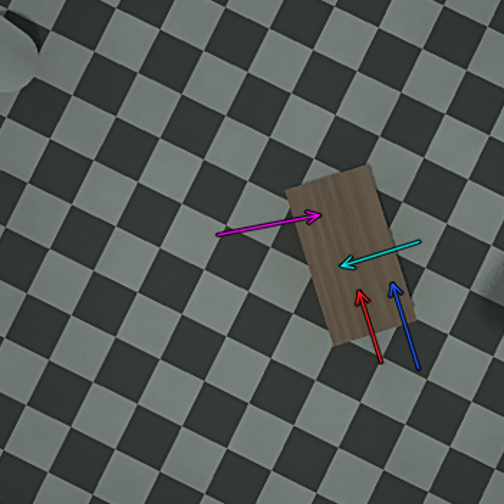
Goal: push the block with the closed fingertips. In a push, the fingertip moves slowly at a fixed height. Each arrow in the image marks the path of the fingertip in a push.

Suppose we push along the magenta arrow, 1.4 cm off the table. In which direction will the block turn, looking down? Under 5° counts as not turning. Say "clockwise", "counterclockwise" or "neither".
clockwise
